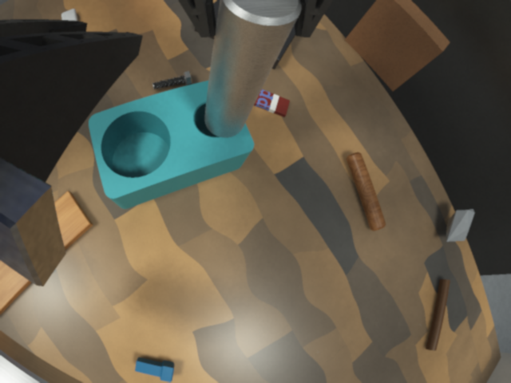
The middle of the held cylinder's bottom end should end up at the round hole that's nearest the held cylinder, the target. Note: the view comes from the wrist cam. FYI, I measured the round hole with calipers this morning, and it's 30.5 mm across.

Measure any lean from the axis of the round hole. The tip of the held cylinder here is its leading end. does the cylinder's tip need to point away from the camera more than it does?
no
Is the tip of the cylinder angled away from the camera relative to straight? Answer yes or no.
yes
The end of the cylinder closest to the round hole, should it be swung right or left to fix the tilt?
It should be swung left.
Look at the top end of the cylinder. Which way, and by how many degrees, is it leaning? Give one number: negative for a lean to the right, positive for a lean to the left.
+1.6°
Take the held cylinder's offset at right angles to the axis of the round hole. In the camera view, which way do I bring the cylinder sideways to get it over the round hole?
To the left
